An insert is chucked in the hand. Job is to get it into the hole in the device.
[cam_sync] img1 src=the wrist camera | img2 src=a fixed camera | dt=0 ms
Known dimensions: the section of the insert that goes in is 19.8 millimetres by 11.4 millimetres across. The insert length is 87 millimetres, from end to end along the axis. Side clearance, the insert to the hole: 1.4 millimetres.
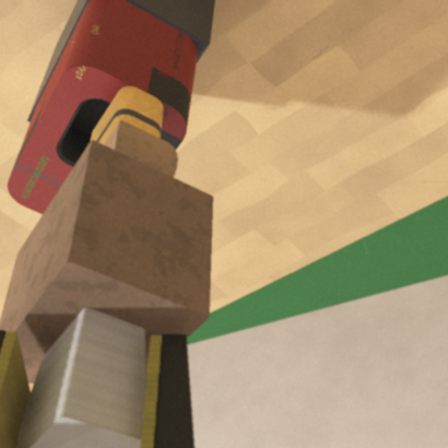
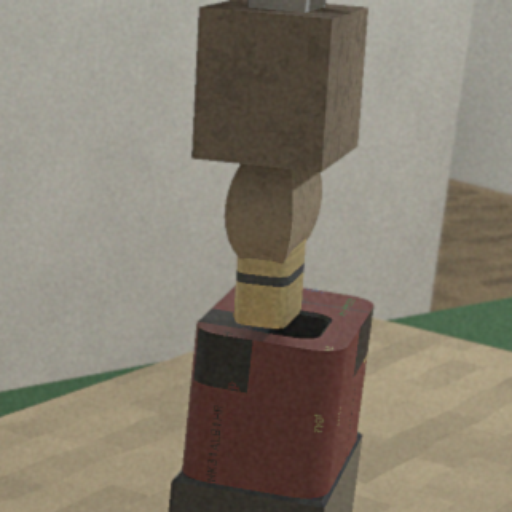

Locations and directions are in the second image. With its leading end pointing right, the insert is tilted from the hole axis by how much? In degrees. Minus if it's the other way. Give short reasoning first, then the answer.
Leading end at (267,316)
50 mm back along its center line: (282,79)
If it were straight, that would be at (294,80)
The difference has a component of 11.9 px left
At about 4.89 px/mm, that's 11.9 / 4.89 = 2.4 mm
Its tail end leans asin(2.4 / 50) = 3° that way, so its leading end points right
=> 3

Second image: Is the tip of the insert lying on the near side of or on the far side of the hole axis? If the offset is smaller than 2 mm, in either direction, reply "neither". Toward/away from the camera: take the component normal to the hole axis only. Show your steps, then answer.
The second image: leading end at (267,316), hole at (292,322)
The first image: leading end at (127,119), hole at (96,138)
Let g be the gap along the axis, d the offset away from the second image's camera, and s the offset to the right in the second image
s ≈ -5.4 mm
In the second image it looks 0.7 mm out along the axis: 0.97 g + 0.26 d = 0.7
In the first image it looks -6.4 mm out along the axis: 0.65 g + 0.76 d - 0.03 s = -6.4
Solving: g = 3.9 mm, d = -12.0 mm
=> near side

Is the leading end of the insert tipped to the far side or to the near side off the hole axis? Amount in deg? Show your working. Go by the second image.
If it were straight, the insert would be seen about 75° from end-on
It's seen about 76° from end-on
Its tail end leans 76 - 75 = 1° to the far side, so its leading end points to the near side
=> near side, 1°

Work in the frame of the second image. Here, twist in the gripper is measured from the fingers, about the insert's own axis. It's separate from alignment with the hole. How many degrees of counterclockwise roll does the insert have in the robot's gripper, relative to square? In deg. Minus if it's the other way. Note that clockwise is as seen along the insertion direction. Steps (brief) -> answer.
Across its leading end, its midline runs from (243,313) to (292,319)
Square in the fingers, that would run from (243,316) to (292,316)
So it's rolled about 31° clockwise
=> -31

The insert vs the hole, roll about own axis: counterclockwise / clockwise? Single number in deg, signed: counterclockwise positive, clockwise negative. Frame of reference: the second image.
-2

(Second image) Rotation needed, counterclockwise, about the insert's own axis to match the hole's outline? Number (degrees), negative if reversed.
2

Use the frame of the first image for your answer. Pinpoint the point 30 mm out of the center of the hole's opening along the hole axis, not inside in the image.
(73,222)

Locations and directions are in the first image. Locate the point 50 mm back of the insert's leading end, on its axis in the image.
(101,282)

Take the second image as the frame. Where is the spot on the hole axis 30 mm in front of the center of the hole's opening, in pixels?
(307,188)

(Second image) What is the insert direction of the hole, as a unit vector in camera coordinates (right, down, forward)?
[-0.12, 0.94, 0.31]

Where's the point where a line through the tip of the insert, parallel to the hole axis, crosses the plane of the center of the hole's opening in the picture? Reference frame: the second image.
(265,334)

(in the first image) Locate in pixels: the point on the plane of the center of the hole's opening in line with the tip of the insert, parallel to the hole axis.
(129,109)

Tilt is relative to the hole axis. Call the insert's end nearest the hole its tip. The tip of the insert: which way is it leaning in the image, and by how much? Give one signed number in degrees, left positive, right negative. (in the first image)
3°
